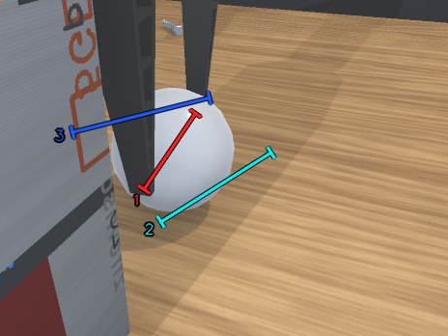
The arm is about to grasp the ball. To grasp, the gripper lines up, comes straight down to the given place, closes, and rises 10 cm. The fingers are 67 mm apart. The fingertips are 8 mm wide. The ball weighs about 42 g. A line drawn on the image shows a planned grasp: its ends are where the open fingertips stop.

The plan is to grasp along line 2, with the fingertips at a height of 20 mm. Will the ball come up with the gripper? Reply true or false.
false
